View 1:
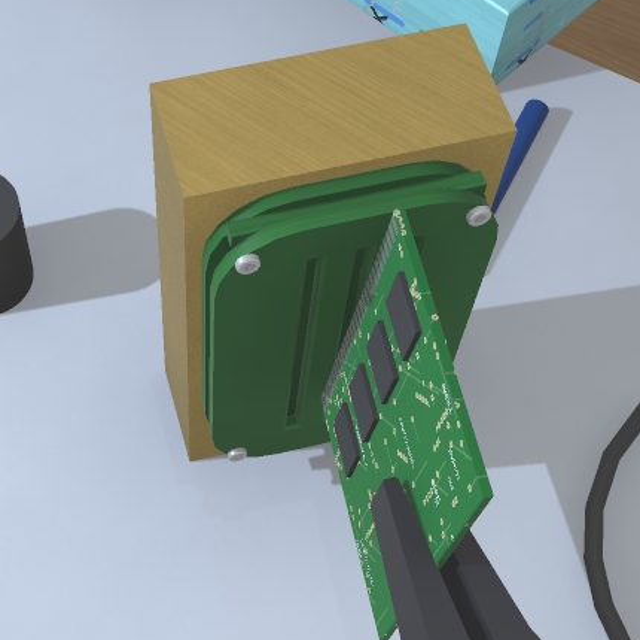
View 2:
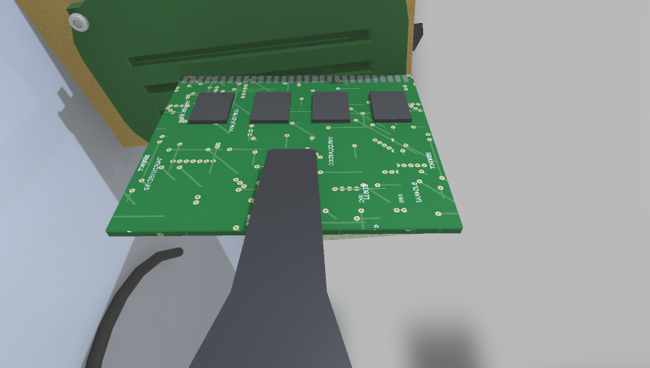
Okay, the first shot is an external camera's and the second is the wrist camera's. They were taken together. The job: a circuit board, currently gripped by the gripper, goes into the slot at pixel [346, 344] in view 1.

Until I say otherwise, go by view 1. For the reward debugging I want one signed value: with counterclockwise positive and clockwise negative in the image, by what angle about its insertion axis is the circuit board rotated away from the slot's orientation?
-7°
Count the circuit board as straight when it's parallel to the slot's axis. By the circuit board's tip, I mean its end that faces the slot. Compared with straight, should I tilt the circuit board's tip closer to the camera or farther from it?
Closer to the camera.
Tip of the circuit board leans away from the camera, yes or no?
Yes
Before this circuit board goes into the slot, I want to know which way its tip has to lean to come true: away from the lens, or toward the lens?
Toward the lens
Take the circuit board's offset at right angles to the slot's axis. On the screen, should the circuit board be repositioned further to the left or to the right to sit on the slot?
It should be repositioned further to the left.
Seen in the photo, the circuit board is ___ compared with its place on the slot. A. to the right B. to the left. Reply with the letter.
A
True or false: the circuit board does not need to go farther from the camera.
False
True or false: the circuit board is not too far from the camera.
True
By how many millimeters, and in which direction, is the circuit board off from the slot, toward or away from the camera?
10.9 mm toward the camera
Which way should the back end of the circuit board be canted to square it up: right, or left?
It should be canted right.
